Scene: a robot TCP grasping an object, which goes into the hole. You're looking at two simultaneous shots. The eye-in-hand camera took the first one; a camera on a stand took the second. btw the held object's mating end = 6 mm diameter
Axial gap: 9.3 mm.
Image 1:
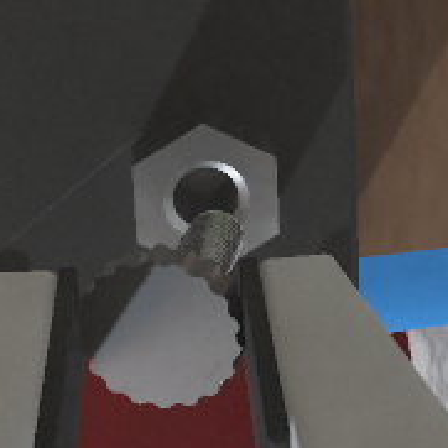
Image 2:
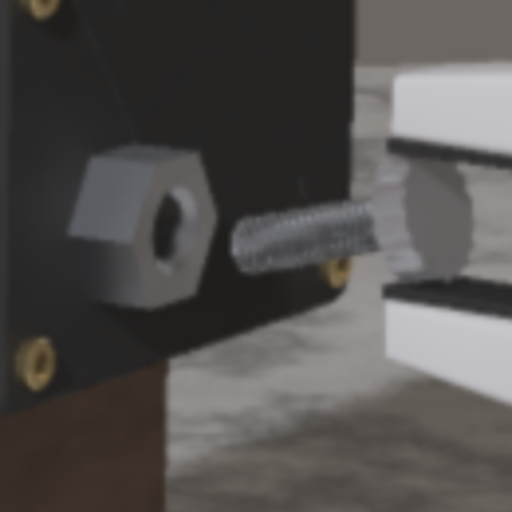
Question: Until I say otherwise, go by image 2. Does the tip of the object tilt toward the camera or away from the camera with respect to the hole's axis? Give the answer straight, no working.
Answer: away
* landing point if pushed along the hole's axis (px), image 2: (171, 237)
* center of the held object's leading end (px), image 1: (217, 235)
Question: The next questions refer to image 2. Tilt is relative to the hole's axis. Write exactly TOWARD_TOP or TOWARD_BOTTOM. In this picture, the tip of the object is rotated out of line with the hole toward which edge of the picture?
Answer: TOWARD_BOTTOM
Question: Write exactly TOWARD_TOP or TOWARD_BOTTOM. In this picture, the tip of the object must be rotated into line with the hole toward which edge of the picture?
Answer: TOWARD_TOP
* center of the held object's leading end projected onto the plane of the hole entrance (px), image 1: (212, 206)
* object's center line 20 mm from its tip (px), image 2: (407, 218)
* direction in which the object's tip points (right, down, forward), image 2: [-0.80, 0.10, 0.60]
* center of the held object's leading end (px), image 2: (246, 246)
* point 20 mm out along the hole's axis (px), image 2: (338, 251)
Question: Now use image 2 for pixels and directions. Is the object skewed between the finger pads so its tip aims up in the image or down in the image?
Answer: down
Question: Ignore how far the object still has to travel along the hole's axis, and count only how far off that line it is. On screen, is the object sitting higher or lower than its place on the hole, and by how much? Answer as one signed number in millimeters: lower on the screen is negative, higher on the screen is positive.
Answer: -0.8 mm
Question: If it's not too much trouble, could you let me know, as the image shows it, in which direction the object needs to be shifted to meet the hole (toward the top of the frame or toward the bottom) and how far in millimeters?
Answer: Toward the top of the frame, 0.8 mm
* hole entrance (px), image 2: (174, 230)
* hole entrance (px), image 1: (206, 201)
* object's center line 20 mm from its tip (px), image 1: (167, 318)
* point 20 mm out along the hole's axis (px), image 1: (215, 268)
